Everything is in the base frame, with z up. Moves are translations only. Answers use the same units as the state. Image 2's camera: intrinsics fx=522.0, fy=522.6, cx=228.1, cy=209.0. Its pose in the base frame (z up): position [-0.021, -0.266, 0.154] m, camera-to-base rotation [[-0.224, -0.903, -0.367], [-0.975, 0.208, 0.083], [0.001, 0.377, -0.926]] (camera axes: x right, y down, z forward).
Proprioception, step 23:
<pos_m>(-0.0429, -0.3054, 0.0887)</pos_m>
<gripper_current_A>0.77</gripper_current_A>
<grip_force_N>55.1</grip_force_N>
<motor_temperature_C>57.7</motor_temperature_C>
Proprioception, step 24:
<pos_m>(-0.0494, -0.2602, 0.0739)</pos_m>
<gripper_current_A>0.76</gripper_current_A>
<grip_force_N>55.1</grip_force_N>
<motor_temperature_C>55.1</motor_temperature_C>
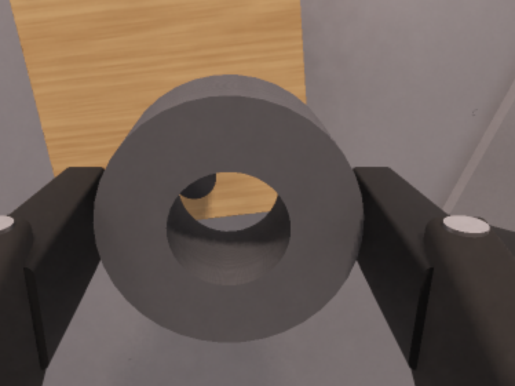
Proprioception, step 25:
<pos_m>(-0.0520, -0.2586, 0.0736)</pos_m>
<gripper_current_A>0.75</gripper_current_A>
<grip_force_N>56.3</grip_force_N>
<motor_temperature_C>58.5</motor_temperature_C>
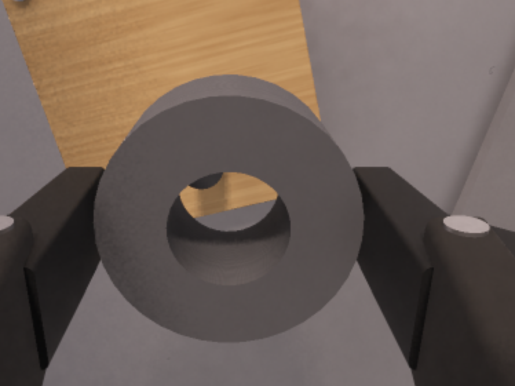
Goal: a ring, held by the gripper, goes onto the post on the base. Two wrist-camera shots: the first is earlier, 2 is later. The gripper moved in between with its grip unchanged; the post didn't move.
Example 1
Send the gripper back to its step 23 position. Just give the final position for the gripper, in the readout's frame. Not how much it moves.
(-0.0429, -0.3054, 0.0887)
